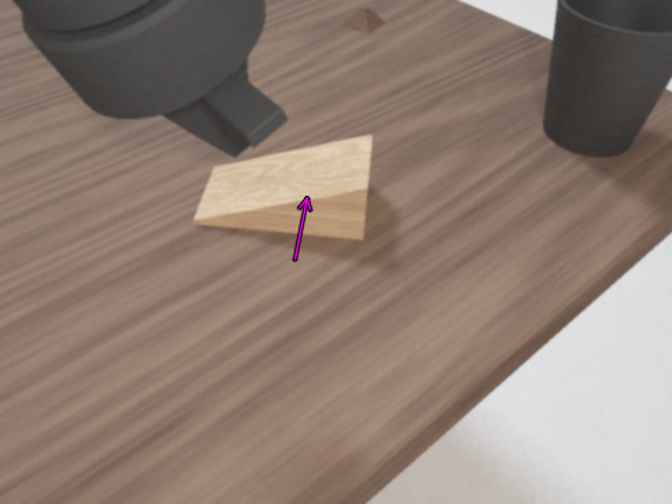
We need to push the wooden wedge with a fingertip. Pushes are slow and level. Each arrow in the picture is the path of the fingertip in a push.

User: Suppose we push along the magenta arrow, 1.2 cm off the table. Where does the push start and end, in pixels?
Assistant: From (294, 259) to (307, 198)

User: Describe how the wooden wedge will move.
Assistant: It slides along with almost no turn.
